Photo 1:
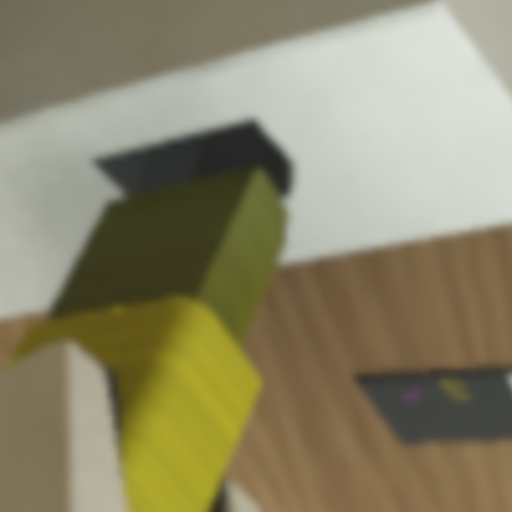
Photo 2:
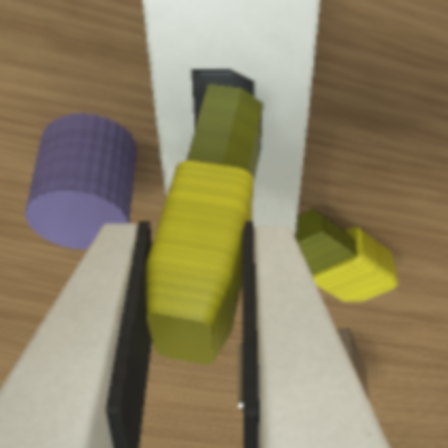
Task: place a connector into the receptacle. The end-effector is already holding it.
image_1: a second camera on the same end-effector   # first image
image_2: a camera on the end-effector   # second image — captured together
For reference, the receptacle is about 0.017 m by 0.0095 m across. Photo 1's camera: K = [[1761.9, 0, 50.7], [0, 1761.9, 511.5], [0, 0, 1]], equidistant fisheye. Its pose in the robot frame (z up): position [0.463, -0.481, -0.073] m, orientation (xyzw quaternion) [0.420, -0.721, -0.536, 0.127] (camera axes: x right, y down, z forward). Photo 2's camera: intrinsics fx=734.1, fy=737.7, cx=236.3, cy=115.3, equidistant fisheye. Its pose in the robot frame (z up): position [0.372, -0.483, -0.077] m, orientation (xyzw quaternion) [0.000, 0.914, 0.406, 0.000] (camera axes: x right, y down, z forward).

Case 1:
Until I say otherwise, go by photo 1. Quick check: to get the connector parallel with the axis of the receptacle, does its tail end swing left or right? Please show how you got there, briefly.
Tip at (207, 218)
10 mm back along its center line: (167, 300)
If it were straight, that would be at (180, 314)
The difference has a component of 15.9 px left
At about 12.06 px/mm, that's 15.9 / 12.06 = 1.3 mm
Its tail end leans asin(1.3 / 10) = 7° that way, so its tip points right
Final answer: right
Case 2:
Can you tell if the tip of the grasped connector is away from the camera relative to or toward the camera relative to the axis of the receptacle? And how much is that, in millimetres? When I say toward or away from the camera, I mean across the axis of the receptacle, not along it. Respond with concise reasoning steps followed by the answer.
Photo 1: tip at (207, 218), receptacle at (202, 174)
Photo 2: tip at (236, 121), receptacle at (223, 106)
Let g be the gap along the axis, d the offset away from photo 1's camera, and s the offset to the right in photo 1
s ≈ 1.4 mm
In photo 1 it looks 3.5 mm out along the axis: 0.82 g + 0.57 d = 3.5
In photo 2 it looks 2.1 mm across the axis (right is positive): 0.73 d + 0.68 s = 2.1
Solving: g = 3.2 mm, d = 1.6 mm
Final answer: away, 1.6 mm
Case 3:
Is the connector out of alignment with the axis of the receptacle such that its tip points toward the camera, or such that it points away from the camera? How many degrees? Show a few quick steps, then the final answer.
Tip at (207, 218)
10 mm back along its center line: (167, 300)
If it were straight, that would be at (180, 314)
The difference has a component of 7.9 px toward the camera
At about 6.12 px/mm, that's 7.9 / 6.12 = 1.3 mm
Its tail end leans asin(1.3 / 10) = 7° that way, so its tip points away from the camera
Final answer: away, 7 degrees
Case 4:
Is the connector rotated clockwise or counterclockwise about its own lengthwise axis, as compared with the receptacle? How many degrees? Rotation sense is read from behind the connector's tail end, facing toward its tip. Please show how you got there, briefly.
Across its tip, its midline runs from (181, 181) to (233, 253)
Matched to the receptacle, that would run from (181, 181) to (233, 253)
So it's rolled about 0°
Final answer: 0 degrees
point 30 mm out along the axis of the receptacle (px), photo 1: (115, 477)
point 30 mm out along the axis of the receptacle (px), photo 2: (221, 263)
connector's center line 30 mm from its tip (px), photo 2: (196, 280)
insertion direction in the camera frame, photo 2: [0.00, -0.74, 0.67]
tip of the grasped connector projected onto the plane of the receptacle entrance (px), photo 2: (236, 106)
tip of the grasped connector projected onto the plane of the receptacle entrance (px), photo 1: (215, 188)
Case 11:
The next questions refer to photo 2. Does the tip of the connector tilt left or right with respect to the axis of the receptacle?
right
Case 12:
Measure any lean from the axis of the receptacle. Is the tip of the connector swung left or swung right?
It's swung right.
